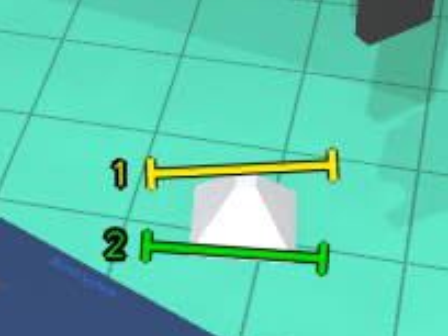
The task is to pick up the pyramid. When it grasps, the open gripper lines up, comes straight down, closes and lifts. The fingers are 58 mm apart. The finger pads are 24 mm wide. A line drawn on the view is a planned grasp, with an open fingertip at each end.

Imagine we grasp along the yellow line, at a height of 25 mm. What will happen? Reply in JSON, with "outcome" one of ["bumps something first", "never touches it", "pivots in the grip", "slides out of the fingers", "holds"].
{"outcome": "never touches it"}
